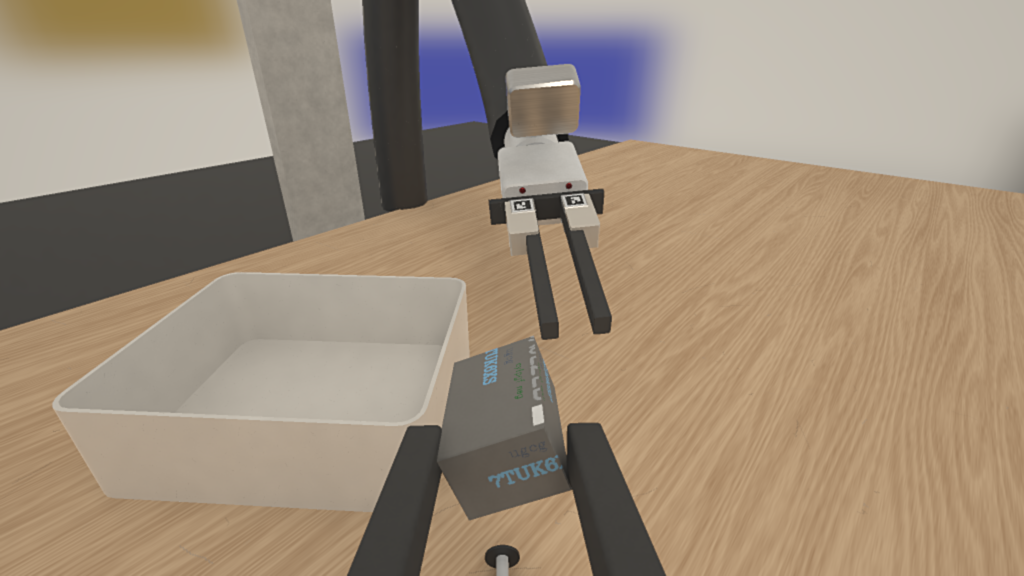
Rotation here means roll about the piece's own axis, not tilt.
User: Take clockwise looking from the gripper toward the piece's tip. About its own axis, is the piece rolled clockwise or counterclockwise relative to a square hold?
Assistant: counterclockwise
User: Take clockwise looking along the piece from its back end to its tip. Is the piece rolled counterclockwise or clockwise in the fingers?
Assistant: counterclockwise
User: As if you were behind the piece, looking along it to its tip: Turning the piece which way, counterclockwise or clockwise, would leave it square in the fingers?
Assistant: clockwise
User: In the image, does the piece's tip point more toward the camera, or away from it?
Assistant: away
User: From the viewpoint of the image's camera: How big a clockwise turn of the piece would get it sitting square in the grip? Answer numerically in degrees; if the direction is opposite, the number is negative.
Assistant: 21
